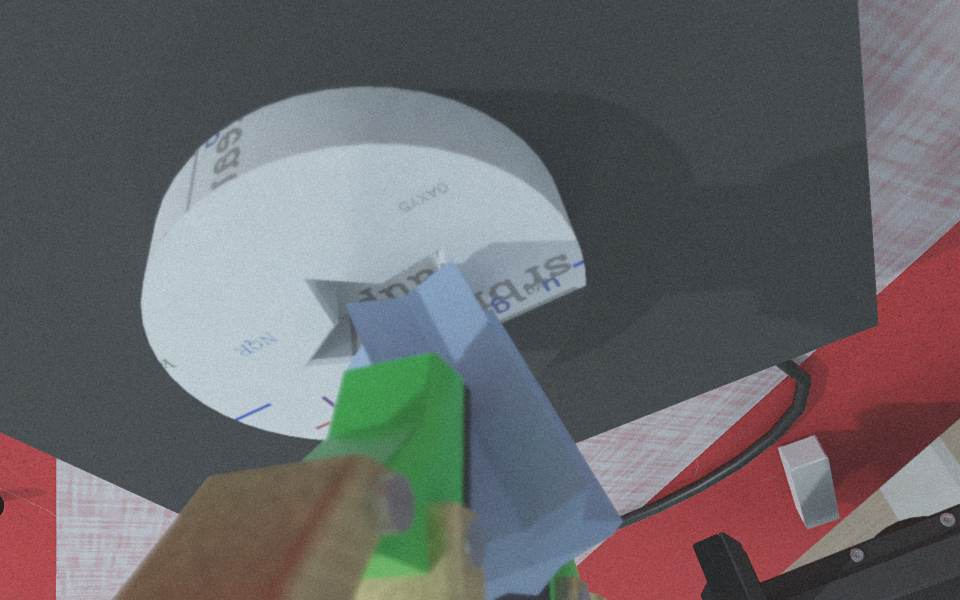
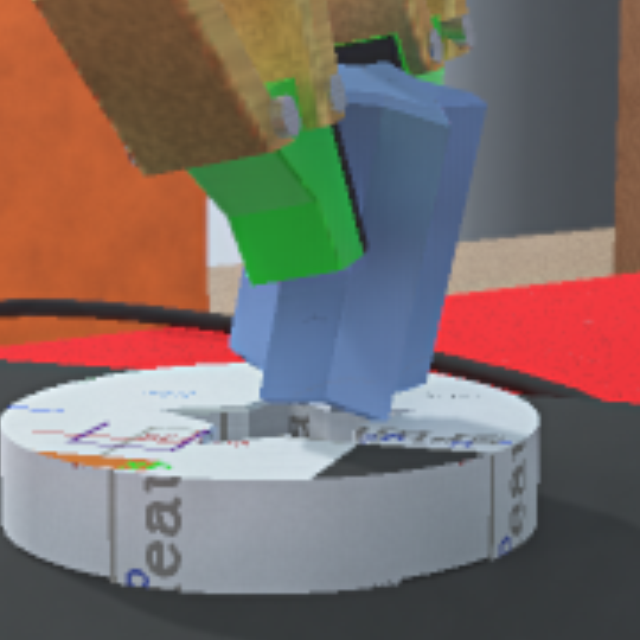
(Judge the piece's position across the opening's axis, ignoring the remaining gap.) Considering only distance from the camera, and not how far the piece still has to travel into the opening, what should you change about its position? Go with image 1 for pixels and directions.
Move it farther from the camera
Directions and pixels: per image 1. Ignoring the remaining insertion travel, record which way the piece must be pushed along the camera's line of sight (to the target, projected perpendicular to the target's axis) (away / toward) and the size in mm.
Away, 4 mm
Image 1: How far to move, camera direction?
4 mm away from the camera.
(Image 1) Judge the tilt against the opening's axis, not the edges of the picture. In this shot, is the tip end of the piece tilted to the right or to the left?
It's tilted to the left.
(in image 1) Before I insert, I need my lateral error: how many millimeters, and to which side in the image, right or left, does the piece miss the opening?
2 mm, right
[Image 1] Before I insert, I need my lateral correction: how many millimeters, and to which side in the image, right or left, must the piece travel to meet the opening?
2 mm, left
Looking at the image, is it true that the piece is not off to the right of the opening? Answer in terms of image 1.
No
